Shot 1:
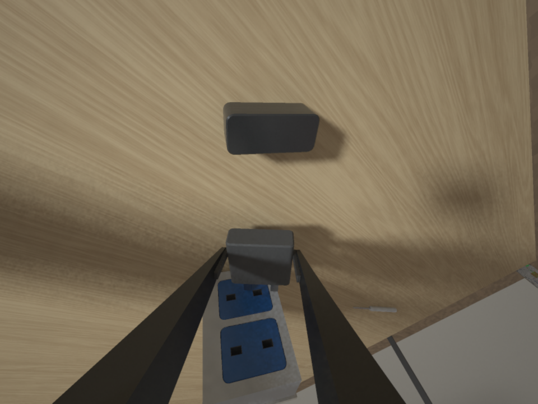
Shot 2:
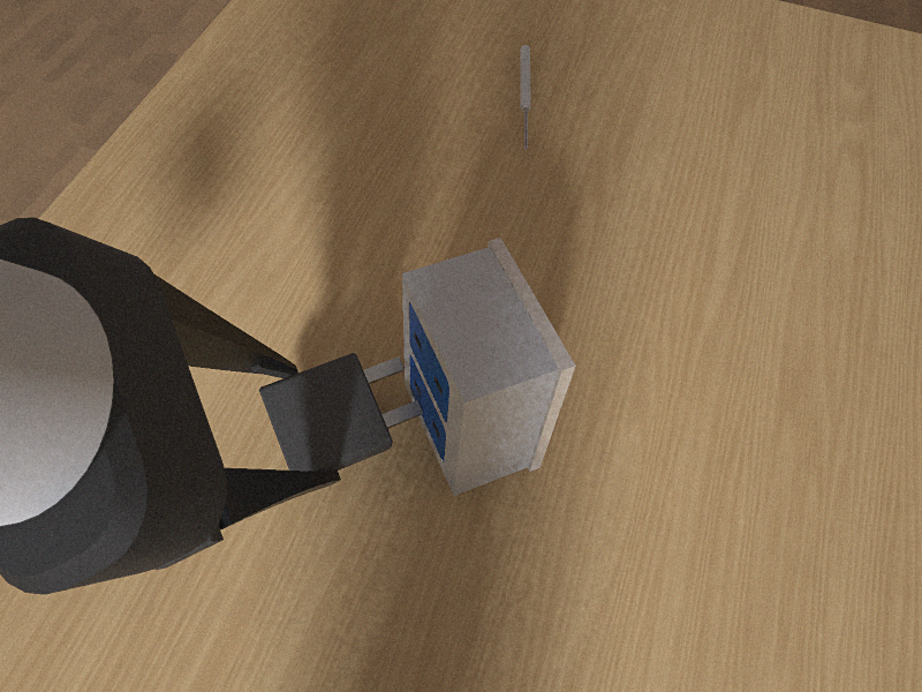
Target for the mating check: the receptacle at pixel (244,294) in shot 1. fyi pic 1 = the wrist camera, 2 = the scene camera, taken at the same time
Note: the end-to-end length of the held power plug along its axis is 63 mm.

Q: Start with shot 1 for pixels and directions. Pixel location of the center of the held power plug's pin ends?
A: (261, 289)
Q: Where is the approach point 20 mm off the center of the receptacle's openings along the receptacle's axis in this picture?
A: (244, 281)
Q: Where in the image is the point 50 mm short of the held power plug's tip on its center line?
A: (260, 249)
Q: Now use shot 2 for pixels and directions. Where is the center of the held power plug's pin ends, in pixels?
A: (411, 385)
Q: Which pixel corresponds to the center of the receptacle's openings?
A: (426, 408)
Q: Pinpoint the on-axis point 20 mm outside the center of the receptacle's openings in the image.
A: (384, 423)
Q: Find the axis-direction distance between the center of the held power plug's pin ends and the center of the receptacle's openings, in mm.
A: 1.7 mm
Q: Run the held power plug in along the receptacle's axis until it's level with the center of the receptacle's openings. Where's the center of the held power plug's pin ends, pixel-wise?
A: (414, 383)
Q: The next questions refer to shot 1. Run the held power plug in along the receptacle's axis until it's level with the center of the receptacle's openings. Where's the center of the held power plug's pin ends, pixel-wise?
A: (261, 290)
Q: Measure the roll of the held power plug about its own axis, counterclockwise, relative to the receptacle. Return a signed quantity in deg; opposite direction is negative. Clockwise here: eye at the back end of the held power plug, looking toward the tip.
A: -15
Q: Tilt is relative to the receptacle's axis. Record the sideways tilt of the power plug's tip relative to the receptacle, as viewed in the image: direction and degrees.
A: Right, 2°
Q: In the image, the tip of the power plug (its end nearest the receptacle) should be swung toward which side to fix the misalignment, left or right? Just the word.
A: left
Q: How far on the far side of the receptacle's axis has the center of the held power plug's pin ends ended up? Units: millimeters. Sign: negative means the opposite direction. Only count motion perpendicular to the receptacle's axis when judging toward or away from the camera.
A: 4.2
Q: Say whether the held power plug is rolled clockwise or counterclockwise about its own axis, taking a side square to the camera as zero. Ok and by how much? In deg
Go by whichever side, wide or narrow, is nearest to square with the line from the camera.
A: Clockwise, 4°
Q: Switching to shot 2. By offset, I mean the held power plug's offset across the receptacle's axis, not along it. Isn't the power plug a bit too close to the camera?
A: No
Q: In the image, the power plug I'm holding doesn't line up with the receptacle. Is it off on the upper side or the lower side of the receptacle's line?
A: upper
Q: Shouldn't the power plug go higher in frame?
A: No
